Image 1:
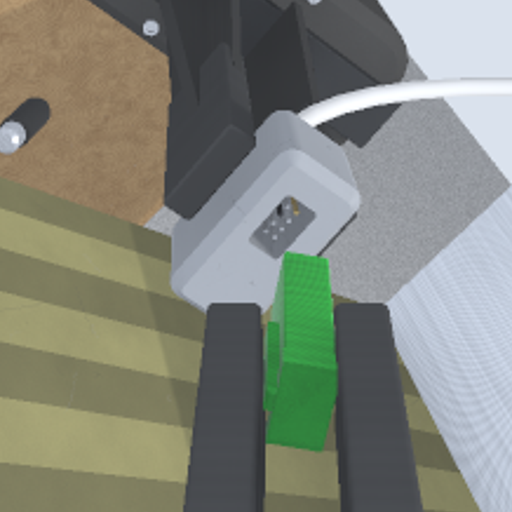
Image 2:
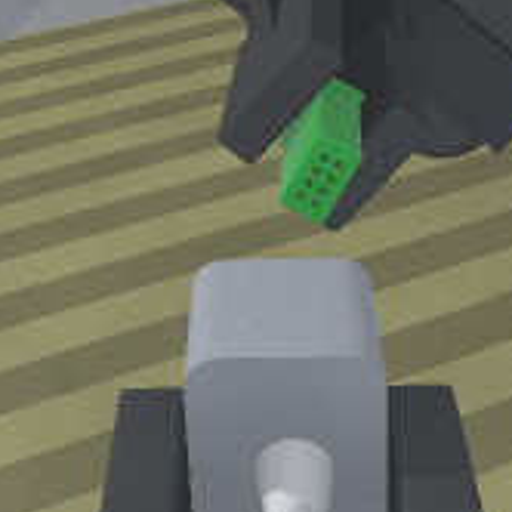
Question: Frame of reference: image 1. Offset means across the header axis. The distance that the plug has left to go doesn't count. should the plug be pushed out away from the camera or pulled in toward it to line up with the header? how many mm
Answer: pushed out away from the camera, 7.3 mm
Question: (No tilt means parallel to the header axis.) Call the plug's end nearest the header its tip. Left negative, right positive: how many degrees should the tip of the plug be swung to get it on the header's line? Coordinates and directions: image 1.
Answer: -7°
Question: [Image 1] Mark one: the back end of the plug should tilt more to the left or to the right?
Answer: right
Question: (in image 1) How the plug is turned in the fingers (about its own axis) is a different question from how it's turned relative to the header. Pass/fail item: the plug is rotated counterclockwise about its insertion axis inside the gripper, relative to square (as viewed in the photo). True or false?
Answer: False
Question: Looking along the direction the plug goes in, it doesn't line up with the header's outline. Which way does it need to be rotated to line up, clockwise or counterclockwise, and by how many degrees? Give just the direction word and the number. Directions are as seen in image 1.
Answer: clockwise 30
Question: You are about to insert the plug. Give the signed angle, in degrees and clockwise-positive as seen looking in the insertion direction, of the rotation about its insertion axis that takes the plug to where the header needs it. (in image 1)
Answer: +30°
